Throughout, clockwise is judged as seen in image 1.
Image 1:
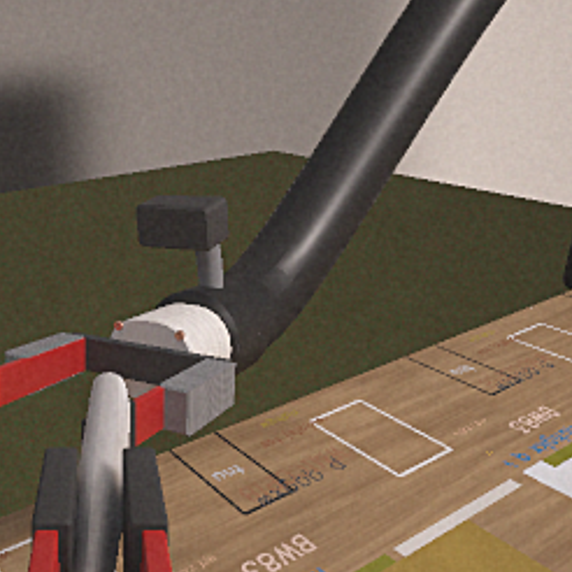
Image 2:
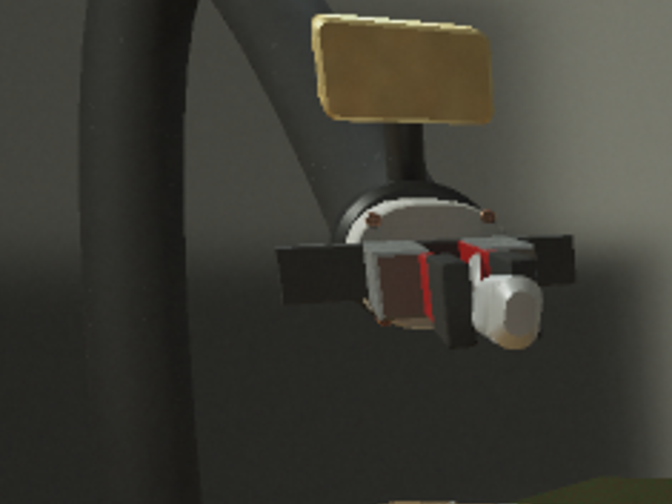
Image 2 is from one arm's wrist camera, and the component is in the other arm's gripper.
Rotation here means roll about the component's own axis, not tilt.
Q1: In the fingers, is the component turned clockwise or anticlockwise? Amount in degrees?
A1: 12.9° anticlockwise
